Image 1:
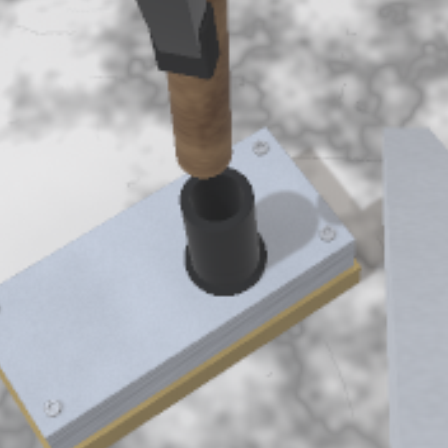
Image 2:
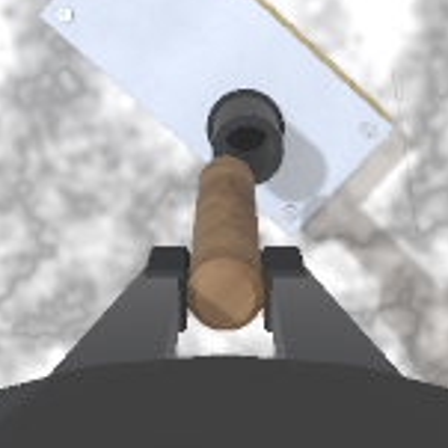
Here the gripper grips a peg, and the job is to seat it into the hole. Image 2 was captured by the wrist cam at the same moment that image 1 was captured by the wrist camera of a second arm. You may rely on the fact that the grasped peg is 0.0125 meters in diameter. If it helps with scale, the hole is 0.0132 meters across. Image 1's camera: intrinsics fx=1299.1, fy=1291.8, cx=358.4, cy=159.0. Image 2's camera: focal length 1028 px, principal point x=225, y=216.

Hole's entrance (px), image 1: x=216, y=197
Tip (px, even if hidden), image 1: x=204, y=156
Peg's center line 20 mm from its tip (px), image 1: x=201, y=112
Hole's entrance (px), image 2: x=248, y=151
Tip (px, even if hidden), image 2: x=226, y=181
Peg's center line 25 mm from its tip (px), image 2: x=226, y=213
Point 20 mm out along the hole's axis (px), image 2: x=249, y=167
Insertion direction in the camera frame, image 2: [0.00, -0.25, 0.97]
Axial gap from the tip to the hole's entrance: 32 mm
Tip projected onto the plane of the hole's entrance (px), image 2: x=226, y=154
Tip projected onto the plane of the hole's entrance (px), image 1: x=214, y=218
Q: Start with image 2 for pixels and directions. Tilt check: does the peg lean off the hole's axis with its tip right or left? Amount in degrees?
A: 0.2° right
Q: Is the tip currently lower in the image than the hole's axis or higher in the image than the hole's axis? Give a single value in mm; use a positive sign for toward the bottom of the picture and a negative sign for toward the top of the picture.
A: 1
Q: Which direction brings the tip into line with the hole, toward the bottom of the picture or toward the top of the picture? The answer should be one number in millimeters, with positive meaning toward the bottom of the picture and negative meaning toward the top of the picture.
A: -1
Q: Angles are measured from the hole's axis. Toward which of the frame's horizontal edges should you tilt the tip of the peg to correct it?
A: Toward the bottom edge
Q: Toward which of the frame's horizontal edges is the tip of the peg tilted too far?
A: Toward the top edge
